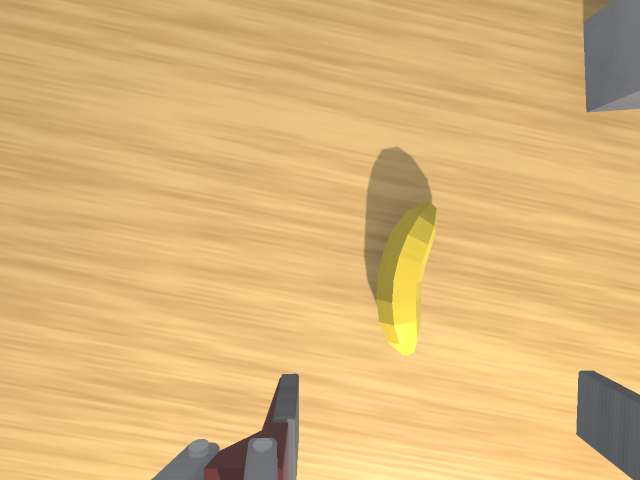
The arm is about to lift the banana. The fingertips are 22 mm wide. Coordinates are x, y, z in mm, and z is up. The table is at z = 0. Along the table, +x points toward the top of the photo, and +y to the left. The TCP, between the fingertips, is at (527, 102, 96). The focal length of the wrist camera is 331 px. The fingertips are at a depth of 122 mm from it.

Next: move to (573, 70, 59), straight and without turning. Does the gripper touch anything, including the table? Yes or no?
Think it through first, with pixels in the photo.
Path of the gripper's tip: (439, 404) to (477, 266)
Height above the table: 96 mm to 59 mm
Nothing is in the way.
Answer: No
